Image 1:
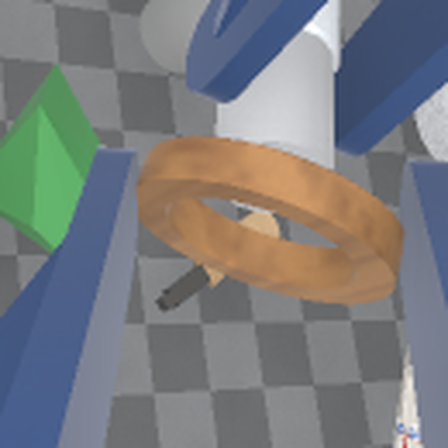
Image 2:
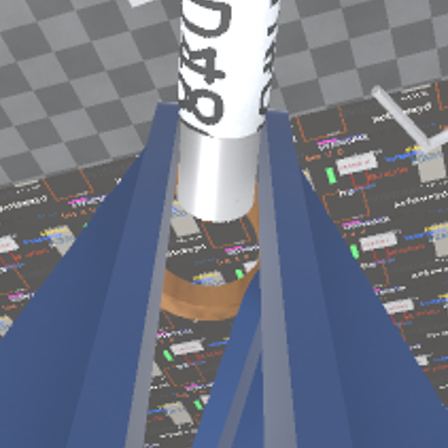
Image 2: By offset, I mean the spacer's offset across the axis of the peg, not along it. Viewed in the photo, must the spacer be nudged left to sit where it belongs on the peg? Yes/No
No
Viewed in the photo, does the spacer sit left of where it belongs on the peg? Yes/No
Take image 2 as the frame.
Yes
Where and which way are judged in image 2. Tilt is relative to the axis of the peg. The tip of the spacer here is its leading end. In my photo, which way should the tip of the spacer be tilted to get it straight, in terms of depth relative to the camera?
Away from the camera
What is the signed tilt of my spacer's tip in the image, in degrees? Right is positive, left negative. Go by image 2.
7.2°
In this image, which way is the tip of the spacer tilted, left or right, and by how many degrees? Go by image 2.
Right, 7.2 degrees
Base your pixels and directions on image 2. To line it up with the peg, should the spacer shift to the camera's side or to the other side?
the other side
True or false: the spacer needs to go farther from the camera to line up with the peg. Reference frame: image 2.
True
